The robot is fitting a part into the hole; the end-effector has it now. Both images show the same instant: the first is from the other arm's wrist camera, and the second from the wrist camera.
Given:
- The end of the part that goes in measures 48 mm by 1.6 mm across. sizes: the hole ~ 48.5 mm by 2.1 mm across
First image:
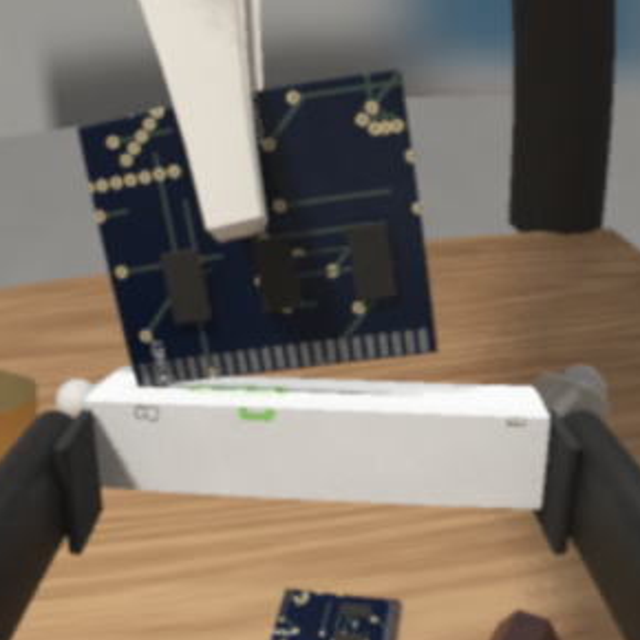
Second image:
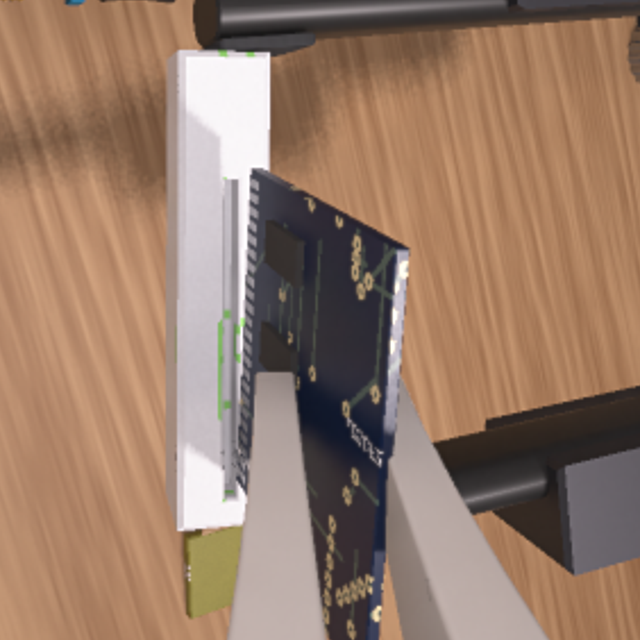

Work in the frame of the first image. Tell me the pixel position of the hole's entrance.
(268, 389)
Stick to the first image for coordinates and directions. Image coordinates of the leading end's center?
(282, 369)
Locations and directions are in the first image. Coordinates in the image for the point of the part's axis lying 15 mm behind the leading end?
(265, 276)
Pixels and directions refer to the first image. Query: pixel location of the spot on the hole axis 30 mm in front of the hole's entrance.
(266, 198)
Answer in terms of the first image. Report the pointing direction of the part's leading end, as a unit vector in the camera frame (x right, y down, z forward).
[0.16, 0.91, 0.39]
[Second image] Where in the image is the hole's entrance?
(231, 339)
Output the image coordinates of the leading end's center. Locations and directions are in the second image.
(247, 327)
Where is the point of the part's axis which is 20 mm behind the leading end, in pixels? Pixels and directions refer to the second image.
(299, 385)
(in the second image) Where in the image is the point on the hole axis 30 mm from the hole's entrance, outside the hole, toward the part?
(281, 400)
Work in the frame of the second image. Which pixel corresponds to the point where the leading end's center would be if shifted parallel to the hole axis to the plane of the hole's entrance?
(242, 321)
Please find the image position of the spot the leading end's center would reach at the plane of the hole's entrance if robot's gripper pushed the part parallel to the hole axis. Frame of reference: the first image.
(283, 393)
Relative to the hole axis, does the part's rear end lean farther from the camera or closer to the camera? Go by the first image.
Closer
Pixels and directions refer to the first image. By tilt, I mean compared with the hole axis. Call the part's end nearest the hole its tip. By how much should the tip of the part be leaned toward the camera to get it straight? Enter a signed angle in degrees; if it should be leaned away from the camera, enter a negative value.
5°
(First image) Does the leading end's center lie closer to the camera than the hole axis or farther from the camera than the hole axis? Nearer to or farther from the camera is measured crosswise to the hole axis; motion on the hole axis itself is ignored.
Closer
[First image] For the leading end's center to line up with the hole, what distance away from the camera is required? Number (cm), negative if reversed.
+0.21
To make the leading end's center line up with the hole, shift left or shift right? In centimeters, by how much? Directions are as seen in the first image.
0.24 cm left
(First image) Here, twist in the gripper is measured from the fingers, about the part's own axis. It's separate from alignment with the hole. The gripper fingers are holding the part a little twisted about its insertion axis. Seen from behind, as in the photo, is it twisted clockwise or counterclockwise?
Clockwise
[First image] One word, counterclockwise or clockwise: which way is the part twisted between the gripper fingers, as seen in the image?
clockwise
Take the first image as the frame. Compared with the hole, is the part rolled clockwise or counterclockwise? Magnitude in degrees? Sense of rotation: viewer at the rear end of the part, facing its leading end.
0 deg
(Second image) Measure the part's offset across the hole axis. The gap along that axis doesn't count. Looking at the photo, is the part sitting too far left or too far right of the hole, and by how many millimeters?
Too far right, 1.7 mm
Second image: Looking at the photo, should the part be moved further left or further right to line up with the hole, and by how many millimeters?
Further left, 1.7 mm
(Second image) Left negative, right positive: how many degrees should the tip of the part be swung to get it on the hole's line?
7°
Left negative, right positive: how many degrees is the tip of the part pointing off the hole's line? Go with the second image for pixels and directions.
-7°
